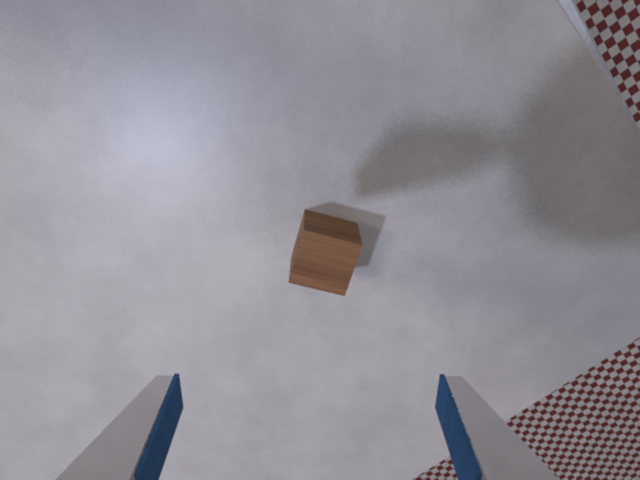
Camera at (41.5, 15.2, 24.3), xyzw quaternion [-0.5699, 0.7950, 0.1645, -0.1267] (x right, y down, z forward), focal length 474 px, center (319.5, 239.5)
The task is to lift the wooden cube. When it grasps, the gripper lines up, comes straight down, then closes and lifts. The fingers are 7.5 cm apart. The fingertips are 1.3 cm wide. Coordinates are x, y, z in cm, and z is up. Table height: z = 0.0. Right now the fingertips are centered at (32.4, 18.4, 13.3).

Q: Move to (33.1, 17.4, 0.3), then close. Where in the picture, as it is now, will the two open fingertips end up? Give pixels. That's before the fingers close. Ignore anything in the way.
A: (254, 205) and (394, 207)

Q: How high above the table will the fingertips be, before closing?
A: 0.3 cm

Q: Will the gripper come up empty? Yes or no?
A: Yes
